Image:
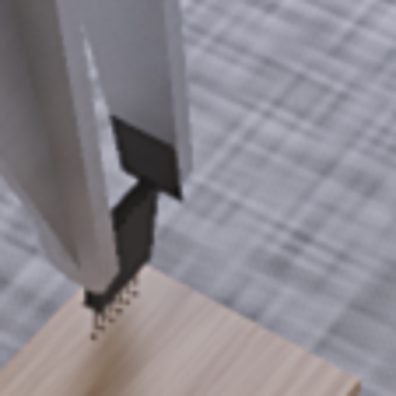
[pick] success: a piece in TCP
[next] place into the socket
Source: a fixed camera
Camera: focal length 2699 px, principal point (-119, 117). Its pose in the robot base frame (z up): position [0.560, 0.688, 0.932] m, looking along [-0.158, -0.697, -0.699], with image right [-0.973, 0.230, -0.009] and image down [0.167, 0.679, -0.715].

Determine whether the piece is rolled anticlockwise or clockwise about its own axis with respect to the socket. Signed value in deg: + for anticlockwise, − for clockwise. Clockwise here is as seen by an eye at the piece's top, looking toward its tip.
0
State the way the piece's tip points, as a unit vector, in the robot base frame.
[0.00, -0.05, -1.00]
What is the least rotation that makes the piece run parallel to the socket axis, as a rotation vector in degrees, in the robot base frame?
[3, 0, 0]
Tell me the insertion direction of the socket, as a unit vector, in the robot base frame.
[0.00, 0.00, -1.00]
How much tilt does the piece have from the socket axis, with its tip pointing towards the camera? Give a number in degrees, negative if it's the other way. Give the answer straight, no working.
-3
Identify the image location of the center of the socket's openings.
(114, 314)
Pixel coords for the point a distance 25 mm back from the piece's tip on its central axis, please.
(124, 213)
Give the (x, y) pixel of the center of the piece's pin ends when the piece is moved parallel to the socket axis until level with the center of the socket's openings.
(114, 314)
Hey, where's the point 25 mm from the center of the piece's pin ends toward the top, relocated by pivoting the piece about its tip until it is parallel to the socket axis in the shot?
(122, 208)
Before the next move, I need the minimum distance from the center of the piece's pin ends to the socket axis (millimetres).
0.0 mm
